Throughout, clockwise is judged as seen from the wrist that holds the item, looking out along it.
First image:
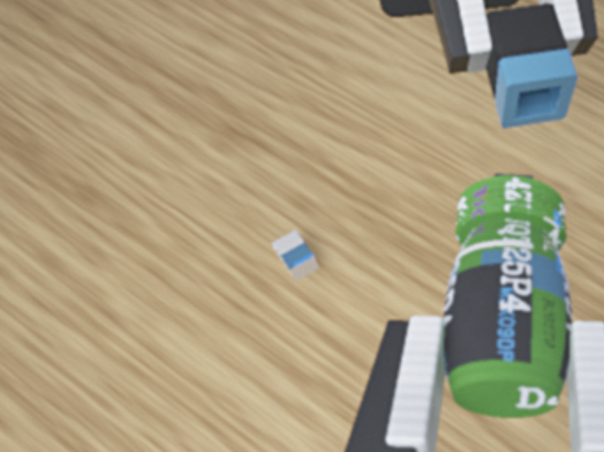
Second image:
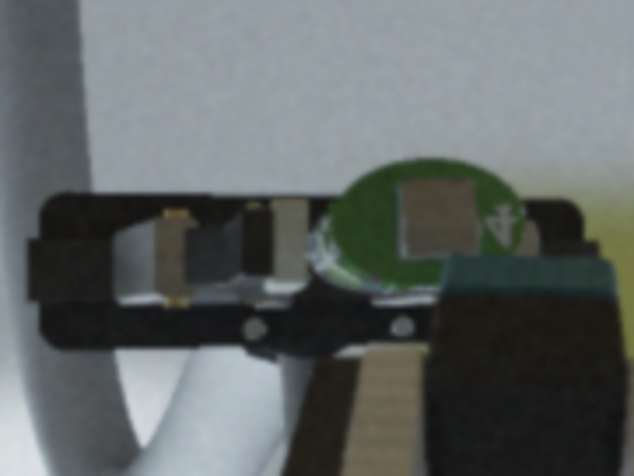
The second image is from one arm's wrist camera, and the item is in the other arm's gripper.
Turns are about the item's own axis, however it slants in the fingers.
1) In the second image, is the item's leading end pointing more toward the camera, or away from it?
toward
